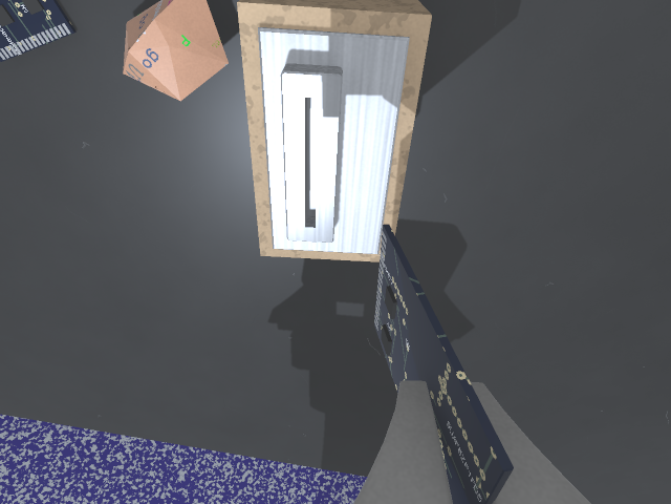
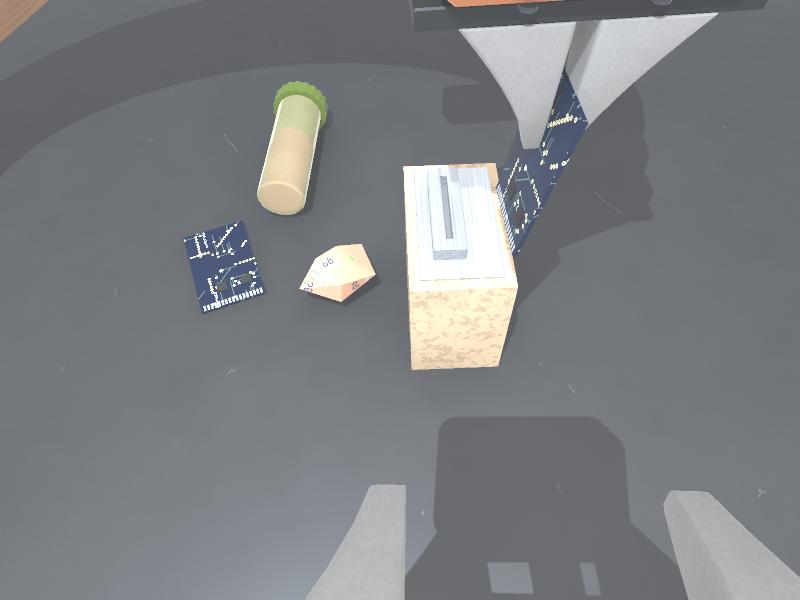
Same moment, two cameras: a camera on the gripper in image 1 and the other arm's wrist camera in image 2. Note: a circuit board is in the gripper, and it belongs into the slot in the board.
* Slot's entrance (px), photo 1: [310, 169]
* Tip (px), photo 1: [380, 278]
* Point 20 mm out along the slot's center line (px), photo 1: [303, 210]
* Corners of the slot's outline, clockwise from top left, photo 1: [304, 97], [317, 98], [315, 227], [305, 227]
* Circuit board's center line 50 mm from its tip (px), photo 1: [455, 462]
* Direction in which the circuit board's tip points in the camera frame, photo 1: [-0.20, -0.60, 0.77]
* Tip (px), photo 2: [505, 220]
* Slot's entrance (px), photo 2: [446, 205]
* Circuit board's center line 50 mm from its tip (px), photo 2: [557, 111]
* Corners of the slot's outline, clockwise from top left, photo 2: [439, 175], [446, 175], [453, 238], [446, 238]
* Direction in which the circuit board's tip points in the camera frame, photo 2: [-0.19, 0.57, 0.80]
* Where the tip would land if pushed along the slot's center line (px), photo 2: [500, 246]
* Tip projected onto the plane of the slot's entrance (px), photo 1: [377, 244]
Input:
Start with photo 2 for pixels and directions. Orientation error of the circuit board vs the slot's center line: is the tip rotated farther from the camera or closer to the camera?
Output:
Closer
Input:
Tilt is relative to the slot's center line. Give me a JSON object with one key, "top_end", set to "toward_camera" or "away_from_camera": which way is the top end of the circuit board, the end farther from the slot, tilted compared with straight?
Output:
{"top_end": "away_from_camera"}
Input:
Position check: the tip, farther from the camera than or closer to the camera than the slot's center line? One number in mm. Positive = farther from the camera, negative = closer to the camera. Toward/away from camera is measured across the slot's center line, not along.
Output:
-19.6
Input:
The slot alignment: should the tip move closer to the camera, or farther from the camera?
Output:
Farther
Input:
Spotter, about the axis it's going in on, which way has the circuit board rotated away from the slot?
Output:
Counterclockwise
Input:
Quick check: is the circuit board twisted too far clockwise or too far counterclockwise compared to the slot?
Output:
counterclockwise
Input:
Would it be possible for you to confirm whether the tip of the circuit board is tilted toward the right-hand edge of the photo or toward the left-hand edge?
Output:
It is tilted toward the left-hand edge.
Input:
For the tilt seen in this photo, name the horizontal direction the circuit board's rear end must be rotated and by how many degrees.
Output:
Left, 12°
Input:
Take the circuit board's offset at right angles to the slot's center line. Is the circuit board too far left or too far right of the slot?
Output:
right
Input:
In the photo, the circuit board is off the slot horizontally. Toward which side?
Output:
The right side
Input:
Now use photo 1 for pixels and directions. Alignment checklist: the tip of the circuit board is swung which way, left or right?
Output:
left
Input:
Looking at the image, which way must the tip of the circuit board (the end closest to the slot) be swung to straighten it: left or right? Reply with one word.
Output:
right
